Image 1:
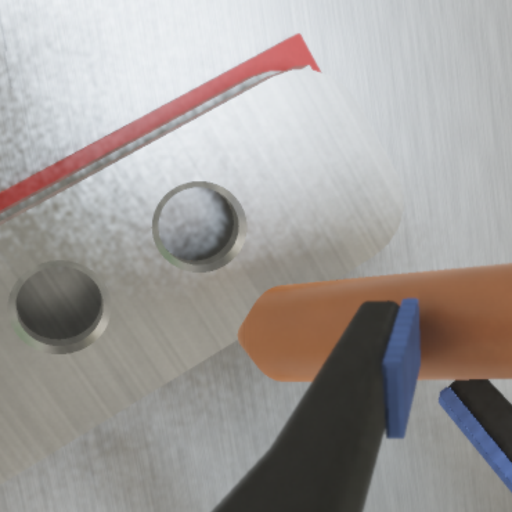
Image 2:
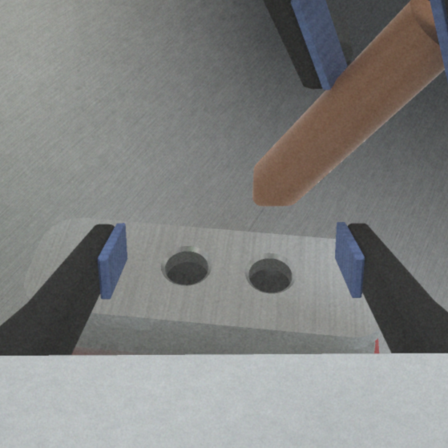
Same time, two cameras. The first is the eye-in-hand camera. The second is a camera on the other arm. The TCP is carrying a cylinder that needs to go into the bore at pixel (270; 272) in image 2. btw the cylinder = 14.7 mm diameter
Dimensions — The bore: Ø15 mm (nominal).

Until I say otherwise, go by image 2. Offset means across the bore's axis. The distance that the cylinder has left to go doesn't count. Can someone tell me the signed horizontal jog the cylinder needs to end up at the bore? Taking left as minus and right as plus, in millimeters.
+5.2 mm

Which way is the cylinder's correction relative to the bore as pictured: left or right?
Right

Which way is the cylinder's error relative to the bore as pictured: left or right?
Left

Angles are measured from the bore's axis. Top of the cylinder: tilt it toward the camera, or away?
Away

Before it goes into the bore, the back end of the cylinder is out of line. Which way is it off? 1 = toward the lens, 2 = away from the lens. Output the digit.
1

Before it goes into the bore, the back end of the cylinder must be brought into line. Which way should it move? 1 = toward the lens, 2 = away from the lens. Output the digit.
2

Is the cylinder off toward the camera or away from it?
toward

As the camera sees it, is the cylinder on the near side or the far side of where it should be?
the near side

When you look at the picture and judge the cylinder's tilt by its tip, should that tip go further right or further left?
The tip should go further right.
